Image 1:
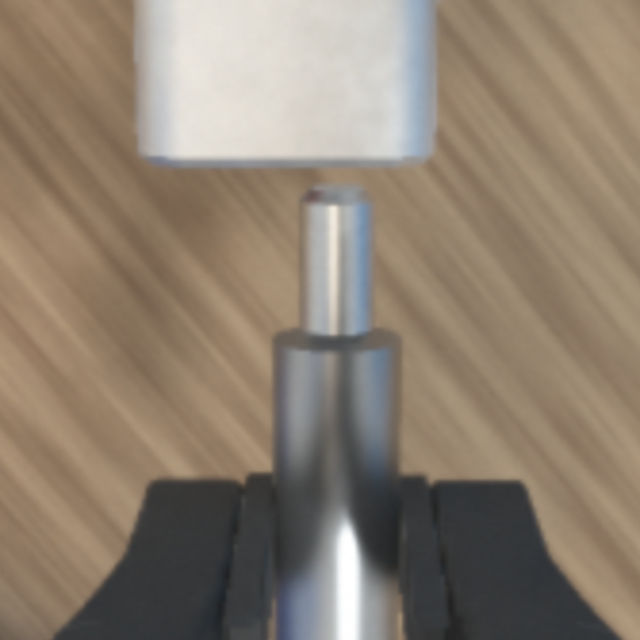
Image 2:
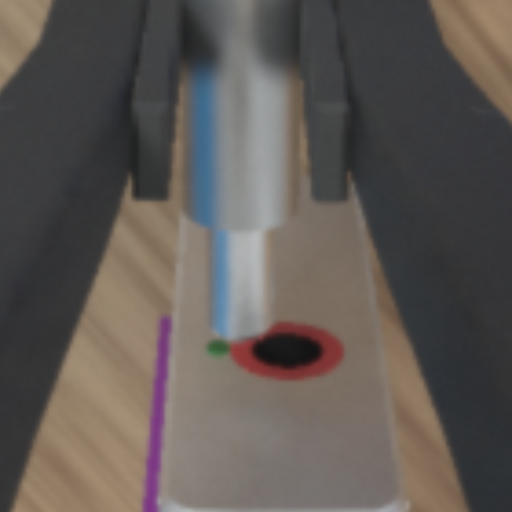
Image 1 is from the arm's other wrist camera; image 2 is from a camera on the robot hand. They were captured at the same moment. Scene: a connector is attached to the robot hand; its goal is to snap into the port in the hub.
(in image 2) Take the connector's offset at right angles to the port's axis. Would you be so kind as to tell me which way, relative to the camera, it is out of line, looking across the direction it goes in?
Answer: Toward the camera

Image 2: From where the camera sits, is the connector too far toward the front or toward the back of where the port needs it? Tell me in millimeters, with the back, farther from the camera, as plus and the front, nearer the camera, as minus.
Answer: -3.7 mm

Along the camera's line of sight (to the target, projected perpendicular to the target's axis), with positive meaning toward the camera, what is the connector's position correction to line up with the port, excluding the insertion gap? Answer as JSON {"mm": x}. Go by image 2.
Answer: {"mm": -3.7}

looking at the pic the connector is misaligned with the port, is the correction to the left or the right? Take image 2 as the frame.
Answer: to the right

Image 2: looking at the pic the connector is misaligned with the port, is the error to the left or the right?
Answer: to the left
